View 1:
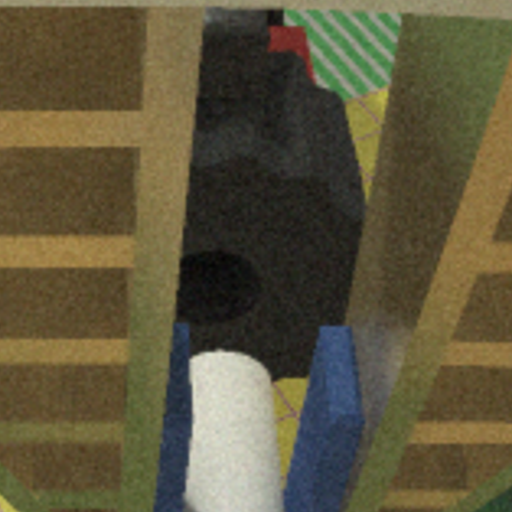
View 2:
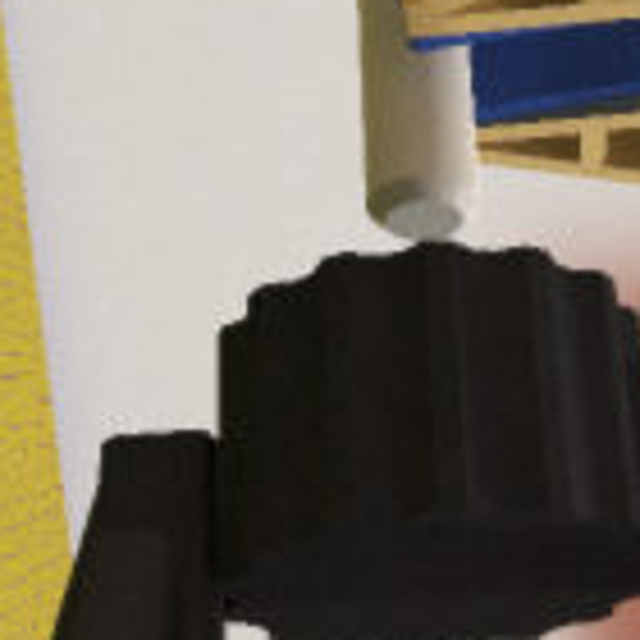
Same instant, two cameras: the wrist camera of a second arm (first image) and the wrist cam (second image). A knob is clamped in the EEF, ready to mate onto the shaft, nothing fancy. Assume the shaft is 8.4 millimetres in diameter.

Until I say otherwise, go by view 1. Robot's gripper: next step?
It's lined up and straight, so slide it straight on.
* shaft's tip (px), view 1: (217, 375)
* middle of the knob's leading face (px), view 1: (210, 288)
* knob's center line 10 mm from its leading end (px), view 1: (203, 211)
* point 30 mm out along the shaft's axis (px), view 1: (197, 144)
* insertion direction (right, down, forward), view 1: [0.00, 0.78, -0.63]
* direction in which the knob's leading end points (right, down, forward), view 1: [0.00, 0.78, -0.63]
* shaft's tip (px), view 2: (424, 221)
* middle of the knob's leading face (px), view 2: (431, 344)
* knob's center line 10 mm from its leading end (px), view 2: (439, 477)
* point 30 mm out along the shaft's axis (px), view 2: (448, 621)
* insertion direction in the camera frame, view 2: [-0.11, -0.87, 0.48]
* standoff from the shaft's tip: 10.1 mm
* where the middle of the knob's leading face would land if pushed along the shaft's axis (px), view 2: (424, 221)
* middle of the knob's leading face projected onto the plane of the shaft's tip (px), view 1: (217, 375)
